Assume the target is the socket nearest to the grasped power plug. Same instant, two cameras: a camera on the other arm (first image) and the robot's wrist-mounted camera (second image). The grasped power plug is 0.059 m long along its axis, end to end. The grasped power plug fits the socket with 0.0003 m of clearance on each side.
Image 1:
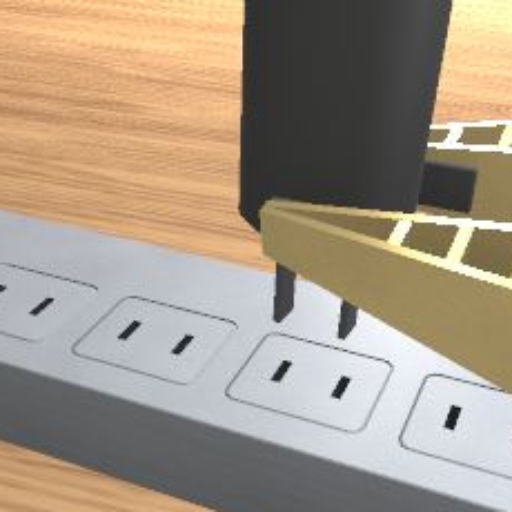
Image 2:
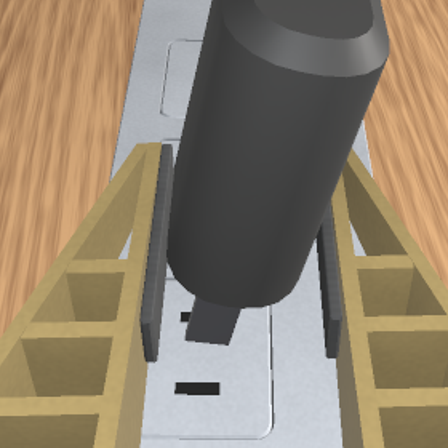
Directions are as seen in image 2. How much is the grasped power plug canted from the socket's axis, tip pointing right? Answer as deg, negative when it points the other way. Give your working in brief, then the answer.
Tip at (208, 302)
50 mm back along its center line: (288, 37)
If it were straight, that would be at (220, 25)
The difference has a component of 68.7 px right
At about 8.88 px/mm, that's 68.7 / 8.88 = 7.7 mm
Its tail end leans asin(7.7 / 50) = 9° that way, so its tip points left
So: -9
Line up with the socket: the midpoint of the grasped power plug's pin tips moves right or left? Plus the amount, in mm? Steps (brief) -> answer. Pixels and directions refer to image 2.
Tip at (208, 302), socket at (199, 351)
Gap along the axis ≈ 12.6 mm
Pushed straight in, it lands at (206, 352)
Its miss has a component of 6.7 px right
Scale that way ≈ 6.37 px/mm
Offset = 6.7 / 6.37 = 1.1 mm
So: left, 1.1 mm
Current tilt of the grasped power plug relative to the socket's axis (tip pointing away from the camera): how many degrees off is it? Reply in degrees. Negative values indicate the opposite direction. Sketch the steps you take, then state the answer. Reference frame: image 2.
If it were straight, the grasped power plug would be seen about 37° from end-on
It's seen about 37° from end-on
Its tail end leans 37 - 37 = 0°
So: 0
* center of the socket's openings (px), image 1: (311, 379)
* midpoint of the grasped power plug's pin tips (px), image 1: (314, 324)
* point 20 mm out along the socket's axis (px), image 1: (312, 293)
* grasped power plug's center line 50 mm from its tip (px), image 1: (345, 16)
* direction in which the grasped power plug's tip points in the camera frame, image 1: [-0.09, 0.80, 0.59]
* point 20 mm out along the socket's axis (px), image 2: (202, 269)
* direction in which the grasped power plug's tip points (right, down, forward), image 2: [-0.24, 0.77, 0.59]
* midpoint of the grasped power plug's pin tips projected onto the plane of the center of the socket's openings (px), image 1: (313, 376)
